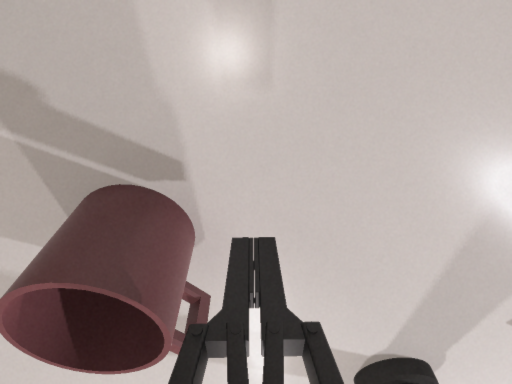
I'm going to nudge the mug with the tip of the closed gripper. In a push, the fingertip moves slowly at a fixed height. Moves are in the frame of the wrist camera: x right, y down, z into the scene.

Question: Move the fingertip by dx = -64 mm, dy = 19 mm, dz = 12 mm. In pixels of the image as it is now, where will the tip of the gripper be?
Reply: (148, 273)

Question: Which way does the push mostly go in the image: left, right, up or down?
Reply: left

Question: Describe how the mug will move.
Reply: It slides along with almost no turn.
